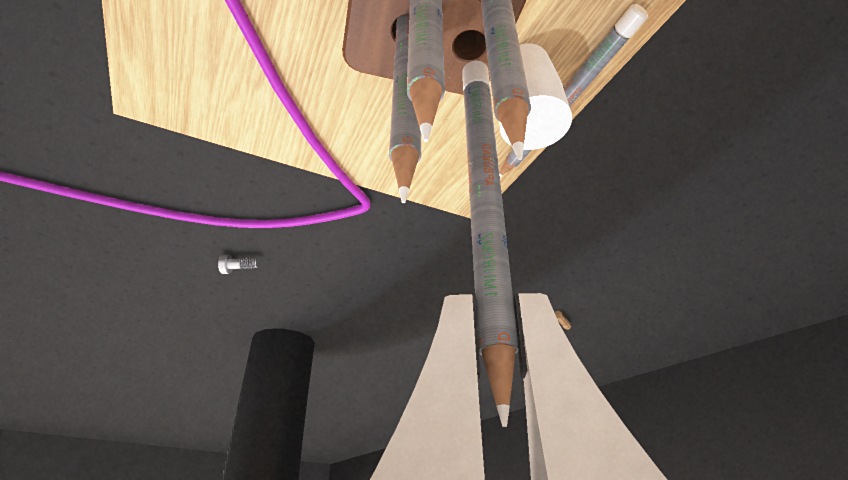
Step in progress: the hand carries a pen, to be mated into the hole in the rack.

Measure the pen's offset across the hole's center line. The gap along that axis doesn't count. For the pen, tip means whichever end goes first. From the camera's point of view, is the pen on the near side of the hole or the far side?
The far side.
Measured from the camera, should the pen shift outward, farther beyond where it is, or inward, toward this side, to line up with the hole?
Inward
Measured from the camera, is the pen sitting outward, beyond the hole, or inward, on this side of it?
Outward
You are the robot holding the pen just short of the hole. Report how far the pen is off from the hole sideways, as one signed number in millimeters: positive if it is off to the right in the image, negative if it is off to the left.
+0.9 mm
